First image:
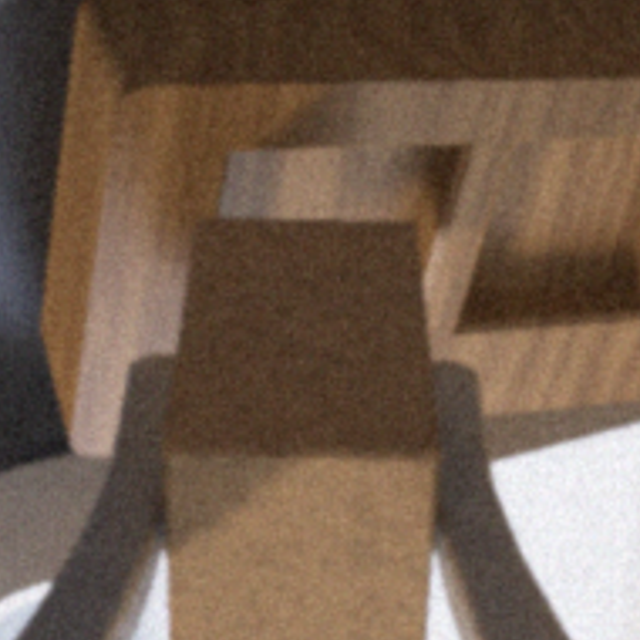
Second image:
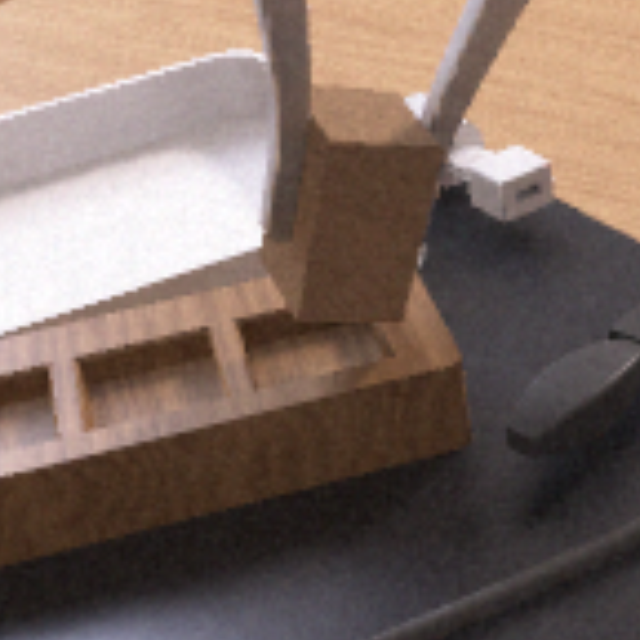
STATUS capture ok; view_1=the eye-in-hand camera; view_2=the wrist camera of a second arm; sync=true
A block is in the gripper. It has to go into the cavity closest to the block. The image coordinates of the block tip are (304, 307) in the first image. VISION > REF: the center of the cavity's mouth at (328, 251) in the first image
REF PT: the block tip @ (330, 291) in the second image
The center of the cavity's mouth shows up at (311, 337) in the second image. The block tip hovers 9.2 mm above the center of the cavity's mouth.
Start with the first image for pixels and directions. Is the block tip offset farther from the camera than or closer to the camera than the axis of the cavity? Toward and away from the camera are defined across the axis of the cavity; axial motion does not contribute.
Closer
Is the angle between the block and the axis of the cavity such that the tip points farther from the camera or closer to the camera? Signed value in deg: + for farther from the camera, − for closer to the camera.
15
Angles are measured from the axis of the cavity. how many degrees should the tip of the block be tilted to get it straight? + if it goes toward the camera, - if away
+15°
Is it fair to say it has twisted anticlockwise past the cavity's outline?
Yes
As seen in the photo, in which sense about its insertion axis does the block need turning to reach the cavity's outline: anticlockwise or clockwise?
clockwise
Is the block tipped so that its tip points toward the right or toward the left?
Its tip points toward the right.
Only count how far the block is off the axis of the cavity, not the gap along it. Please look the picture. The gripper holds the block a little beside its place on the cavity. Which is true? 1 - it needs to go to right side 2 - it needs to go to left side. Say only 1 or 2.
1
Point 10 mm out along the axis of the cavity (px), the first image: (358, 309)
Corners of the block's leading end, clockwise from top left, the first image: (201, 218), (411, 223), (401, 391), (204, 386)
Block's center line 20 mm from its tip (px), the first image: (302, 428)
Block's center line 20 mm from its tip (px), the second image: (348, 200)
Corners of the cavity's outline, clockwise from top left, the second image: (235, 321), (360, 291), (390, 355), (257, 387)
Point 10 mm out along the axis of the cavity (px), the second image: (301, 294)
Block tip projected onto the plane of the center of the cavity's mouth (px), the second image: (339, 331)
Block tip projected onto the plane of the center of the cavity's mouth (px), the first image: (279, 253)
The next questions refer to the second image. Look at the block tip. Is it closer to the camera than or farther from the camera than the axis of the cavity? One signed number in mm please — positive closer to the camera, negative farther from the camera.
-0.5
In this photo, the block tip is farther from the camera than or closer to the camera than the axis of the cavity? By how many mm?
0.5 mm farther
